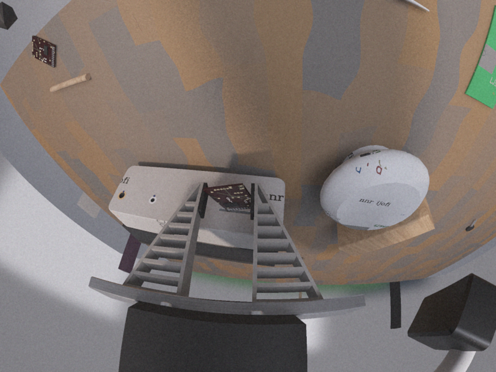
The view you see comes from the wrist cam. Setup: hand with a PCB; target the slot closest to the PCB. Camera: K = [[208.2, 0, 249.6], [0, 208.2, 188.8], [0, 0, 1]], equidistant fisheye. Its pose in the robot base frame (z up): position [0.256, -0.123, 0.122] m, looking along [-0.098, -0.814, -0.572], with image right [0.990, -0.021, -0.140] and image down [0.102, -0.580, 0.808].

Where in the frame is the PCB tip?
x=242, y=208

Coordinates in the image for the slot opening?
x=234, y=211

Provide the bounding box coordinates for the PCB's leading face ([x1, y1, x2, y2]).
[227, 205, 258, 210]

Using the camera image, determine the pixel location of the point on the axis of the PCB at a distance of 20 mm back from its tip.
x=233, y=198

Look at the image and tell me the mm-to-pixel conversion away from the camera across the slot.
1.1

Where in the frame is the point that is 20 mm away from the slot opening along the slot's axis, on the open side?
x=232, y=196

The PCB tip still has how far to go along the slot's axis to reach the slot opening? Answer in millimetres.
10 mm

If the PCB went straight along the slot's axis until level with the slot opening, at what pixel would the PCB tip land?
x=243, y=215

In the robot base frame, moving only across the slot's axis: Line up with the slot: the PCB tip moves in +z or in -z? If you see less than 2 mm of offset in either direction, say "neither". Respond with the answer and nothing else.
-z

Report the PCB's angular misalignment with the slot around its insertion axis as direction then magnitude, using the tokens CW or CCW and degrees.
CCW 6.5

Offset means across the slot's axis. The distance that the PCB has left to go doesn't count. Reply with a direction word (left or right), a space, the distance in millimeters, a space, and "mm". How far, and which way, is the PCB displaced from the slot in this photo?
right 6 mm

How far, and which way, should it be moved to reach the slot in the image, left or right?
6 mm left

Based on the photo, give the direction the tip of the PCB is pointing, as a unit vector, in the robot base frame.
[0.22, -0.95, -0.22]

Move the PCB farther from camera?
Yes

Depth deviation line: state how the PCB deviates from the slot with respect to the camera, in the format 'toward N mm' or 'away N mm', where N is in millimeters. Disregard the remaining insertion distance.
toward 5 mm

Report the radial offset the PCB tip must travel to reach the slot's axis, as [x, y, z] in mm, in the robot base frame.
[-7.1, 0.0, -2.6]

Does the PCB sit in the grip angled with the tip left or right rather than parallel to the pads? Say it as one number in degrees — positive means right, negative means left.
14.5

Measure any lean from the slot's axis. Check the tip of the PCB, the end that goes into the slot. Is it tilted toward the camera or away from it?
Away from it

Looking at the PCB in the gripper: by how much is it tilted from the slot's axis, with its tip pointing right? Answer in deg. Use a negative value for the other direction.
15.7
